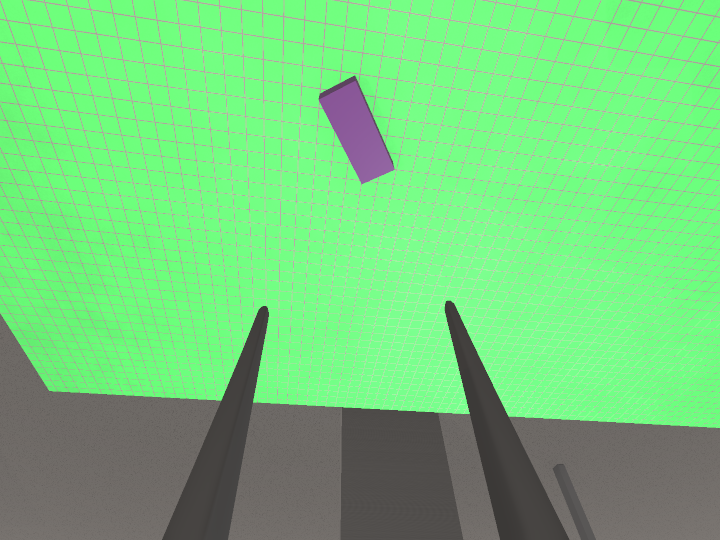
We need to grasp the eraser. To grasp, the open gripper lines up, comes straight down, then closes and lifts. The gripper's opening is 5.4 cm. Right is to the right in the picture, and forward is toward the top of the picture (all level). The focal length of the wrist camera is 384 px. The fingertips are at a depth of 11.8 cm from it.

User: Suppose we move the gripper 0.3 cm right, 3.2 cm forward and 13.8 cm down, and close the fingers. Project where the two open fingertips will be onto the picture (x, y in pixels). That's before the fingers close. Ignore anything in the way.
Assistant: [306, 80] and [408, 78]

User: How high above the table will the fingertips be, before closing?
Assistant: 0.7 cm

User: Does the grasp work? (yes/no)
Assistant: no

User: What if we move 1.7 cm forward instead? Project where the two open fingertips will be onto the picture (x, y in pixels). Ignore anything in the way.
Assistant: [259, 267] and [453, 261]

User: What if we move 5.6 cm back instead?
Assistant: [289, 410] and [425, 406]
